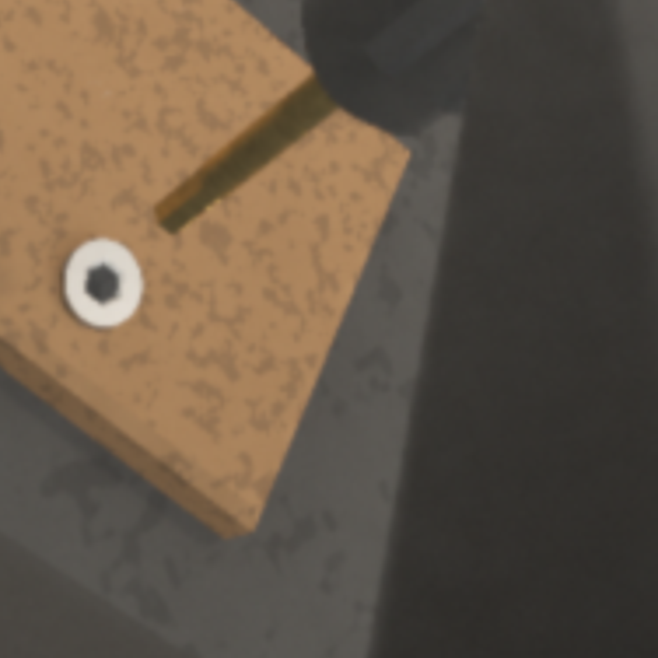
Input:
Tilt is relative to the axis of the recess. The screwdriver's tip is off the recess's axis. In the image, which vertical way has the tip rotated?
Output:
Down

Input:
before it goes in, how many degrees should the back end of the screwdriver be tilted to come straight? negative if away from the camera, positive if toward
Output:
+12°

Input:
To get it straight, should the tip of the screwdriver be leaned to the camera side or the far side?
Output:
Lean it 12° to the far side.

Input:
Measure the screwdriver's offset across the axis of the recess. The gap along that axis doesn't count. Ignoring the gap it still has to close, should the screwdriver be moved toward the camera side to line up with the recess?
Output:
No

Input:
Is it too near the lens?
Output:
Yes

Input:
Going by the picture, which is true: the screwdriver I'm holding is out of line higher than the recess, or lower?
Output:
higher

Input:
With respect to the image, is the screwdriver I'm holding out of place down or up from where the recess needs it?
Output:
up

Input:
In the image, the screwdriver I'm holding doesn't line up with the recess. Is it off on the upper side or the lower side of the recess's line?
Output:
upper
